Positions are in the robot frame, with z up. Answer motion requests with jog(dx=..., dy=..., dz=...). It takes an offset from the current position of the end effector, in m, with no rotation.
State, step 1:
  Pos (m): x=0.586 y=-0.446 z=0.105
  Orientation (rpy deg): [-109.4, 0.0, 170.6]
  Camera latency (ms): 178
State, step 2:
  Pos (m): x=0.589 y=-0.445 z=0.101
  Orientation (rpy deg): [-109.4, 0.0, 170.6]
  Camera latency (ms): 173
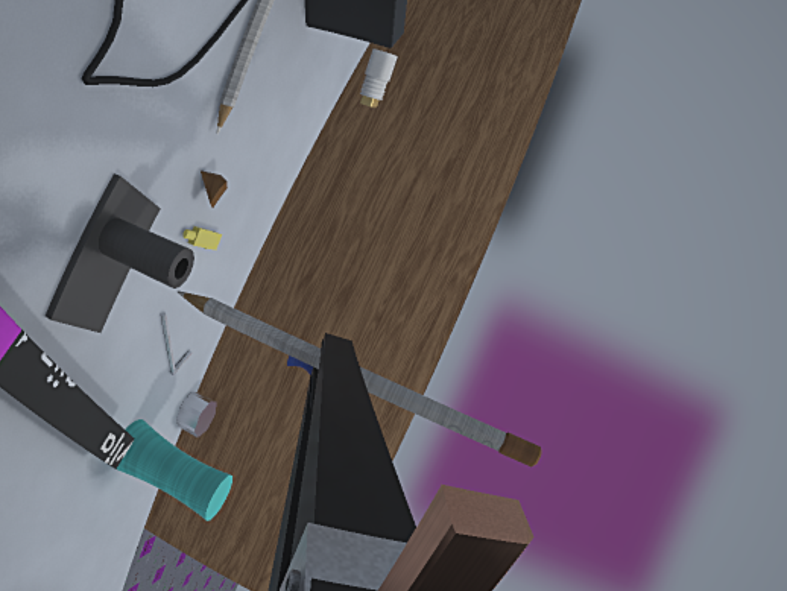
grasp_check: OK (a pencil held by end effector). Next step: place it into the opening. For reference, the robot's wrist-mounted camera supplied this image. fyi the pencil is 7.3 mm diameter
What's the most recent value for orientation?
[-109.4, 0.0, 170.6]

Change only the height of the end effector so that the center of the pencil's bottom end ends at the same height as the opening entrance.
jog(dx=0.000, dy=0.000, dz=-0.002)

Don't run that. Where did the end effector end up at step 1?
x=0.586 y=-0.446 z=0.105
